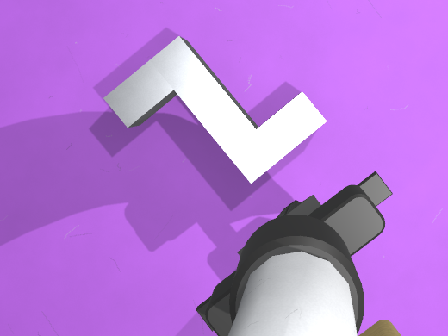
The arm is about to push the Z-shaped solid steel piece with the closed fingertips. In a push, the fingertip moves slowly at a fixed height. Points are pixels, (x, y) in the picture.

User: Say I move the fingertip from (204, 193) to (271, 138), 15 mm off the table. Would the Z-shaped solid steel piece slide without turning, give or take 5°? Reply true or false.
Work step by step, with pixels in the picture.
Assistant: In the picture, it goes mostly right.
The center of mass is at (217, 109).
The push's line passes below the center of mass.
Pushing right, below the center of mass, turns it counterclockwise.
Answer: false
